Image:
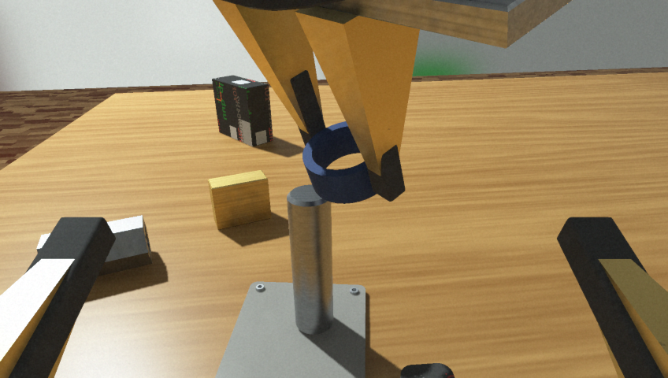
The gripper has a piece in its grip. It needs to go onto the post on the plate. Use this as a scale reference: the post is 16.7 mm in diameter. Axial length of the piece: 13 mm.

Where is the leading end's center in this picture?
(352, 174)
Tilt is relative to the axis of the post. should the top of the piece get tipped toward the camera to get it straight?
no
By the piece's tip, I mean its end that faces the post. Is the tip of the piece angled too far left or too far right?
Too far right
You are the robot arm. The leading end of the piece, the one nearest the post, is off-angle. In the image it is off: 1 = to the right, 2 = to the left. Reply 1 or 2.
1
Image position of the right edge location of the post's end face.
(327, 192)
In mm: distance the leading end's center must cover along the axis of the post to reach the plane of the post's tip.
10 mm
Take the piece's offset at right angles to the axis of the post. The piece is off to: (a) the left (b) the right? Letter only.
b
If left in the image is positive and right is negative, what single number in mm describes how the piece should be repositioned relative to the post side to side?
+16 mm
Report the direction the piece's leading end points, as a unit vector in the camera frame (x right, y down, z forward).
[0.24, 0.71, 0.66]
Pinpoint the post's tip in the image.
(308, 192)
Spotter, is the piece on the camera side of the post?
Yes
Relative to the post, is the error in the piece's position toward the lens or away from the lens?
Toward the lens
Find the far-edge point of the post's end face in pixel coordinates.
(309, 184)
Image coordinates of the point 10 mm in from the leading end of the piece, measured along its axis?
(346, 152)
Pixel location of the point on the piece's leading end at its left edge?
(312, 182)
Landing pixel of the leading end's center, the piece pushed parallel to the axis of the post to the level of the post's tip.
(352, 199)
